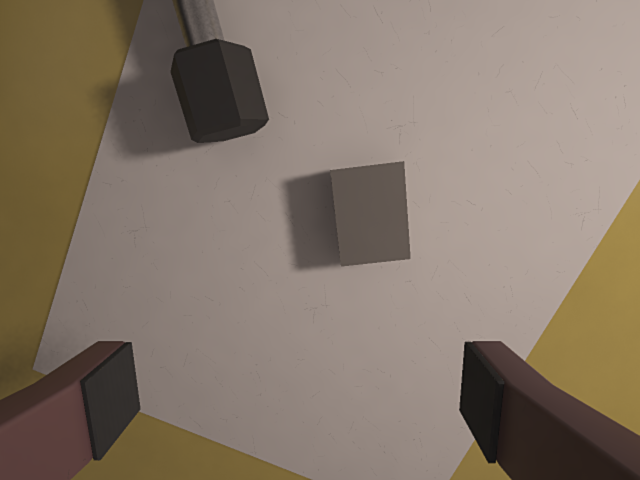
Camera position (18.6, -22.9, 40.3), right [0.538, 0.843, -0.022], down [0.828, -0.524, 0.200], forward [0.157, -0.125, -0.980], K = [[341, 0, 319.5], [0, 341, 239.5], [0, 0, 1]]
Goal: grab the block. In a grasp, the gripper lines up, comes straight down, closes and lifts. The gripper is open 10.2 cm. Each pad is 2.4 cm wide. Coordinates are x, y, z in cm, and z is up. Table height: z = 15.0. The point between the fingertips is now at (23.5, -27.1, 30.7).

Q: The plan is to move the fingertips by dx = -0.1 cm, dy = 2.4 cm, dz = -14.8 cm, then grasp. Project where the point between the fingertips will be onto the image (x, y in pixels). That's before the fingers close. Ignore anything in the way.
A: (342, 239)

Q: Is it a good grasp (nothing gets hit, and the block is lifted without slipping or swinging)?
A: Yes.

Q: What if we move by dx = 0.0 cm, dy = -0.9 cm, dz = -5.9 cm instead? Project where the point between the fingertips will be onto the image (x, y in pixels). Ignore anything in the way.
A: (292, 313)

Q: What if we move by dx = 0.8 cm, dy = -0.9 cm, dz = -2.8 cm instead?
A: (295, 359)

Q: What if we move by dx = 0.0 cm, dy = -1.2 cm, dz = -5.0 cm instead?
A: (284, 324)

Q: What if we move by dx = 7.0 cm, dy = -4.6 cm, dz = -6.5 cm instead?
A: (308, 442)

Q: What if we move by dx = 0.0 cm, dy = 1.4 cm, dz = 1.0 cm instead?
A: (335, 373)

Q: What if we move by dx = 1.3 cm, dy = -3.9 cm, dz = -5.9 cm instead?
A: (257, 362)

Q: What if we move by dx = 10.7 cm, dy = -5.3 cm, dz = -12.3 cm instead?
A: (331, 422)

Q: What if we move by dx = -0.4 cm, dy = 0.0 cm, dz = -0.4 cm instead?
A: (292, 360)
